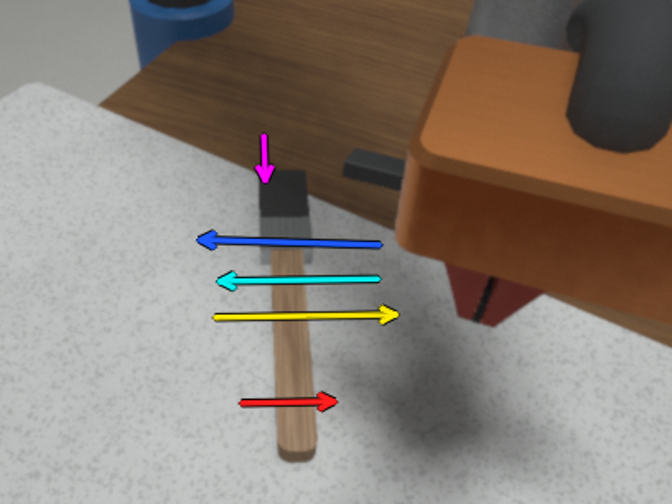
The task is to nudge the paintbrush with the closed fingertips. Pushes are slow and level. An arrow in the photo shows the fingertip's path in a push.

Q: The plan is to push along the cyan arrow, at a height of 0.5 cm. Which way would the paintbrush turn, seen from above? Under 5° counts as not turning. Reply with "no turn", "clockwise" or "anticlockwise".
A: clockwise
